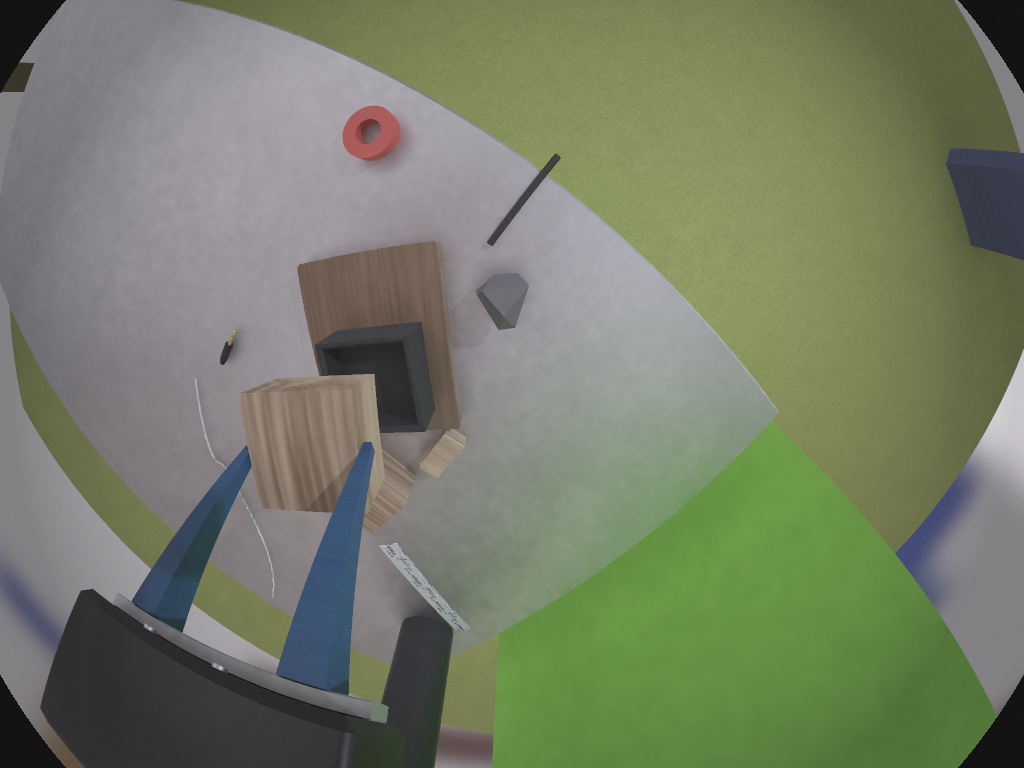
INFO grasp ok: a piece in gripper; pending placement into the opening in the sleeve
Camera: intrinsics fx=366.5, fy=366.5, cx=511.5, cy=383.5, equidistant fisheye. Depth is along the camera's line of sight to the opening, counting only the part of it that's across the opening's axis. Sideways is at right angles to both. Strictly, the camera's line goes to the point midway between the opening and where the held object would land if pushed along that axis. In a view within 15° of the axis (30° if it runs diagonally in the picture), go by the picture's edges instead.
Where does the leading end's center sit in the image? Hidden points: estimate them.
(329, 427)
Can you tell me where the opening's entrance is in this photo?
(368, 389)
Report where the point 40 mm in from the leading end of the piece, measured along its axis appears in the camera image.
(301, 453)
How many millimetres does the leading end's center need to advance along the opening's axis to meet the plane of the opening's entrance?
57 mm
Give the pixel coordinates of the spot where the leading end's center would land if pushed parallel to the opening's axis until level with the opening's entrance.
(366, 386)
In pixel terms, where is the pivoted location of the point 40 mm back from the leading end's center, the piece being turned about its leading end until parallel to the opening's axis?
(295, 470)
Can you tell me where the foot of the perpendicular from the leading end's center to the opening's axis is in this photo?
(332, 431)
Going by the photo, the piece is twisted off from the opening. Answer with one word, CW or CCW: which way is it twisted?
CW
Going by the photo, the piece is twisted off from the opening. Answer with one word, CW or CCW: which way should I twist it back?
CCW
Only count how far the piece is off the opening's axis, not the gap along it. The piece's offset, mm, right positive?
-2 mm
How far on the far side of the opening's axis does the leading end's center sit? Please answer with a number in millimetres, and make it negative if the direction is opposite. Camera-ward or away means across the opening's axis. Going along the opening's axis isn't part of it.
0
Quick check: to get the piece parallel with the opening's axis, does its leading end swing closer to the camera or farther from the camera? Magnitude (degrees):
closer, 15°
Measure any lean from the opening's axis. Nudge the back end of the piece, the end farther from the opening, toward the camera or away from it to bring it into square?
Away from it
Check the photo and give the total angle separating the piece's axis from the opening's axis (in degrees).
15°
